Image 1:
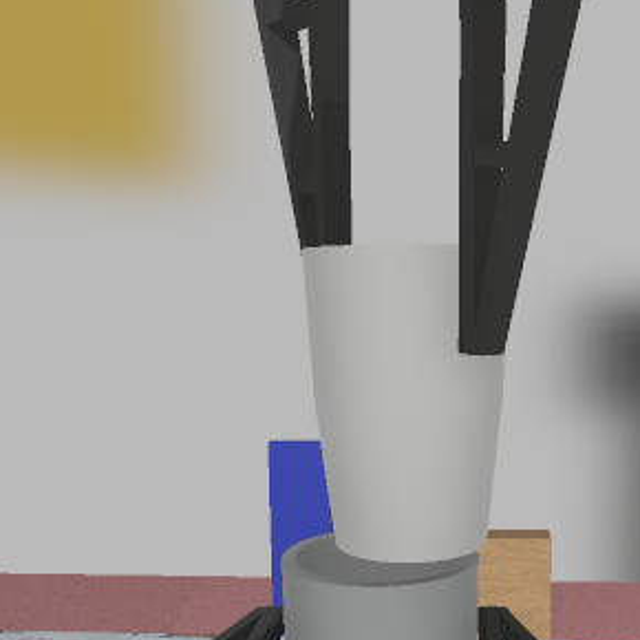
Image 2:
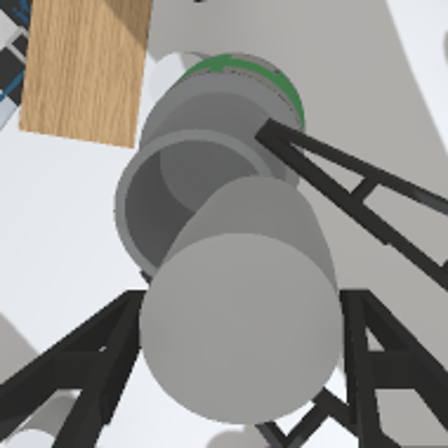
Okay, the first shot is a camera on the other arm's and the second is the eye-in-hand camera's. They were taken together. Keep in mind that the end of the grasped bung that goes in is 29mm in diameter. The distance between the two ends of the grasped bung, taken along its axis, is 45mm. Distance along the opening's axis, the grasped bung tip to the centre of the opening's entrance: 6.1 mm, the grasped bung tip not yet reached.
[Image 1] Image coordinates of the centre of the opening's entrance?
(380, 554)
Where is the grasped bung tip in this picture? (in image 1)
(411, 539)
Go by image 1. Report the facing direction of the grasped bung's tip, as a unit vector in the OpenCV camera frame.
[0.01, 0.97, 0.23]
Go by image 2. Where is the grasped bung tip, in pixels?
(258, 234)
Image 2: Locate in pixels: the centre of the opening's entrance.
(197, 211)
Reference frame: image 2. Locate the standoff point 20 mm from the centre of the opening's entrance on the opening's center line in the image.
(184, 242)
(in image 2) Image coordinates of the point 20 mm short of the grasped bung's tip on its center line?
(251, 271)
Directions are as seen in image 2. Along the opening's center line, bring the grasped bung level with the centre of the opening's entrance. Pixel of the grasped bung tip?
(259, 225)
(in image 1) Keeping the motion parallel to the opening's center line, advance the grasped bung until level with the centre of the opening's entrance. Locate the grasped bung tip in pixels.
(411, 575)
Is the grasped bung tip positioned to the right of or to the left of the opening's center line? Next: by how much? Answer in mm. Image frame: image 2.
12.9 mm right
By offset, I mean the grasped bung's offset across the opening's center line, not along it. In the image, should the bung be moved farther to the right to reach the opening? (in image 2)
No
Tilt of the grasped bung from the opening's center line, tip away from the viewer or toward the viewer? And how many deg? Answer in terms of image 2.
1° toward
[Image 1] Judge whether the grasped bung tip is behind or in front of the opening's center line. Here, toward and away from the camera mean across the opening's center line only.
In front
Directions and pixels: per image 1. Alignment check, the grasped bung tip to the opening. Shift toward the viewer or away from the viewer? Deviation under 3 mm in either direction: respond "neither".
Away
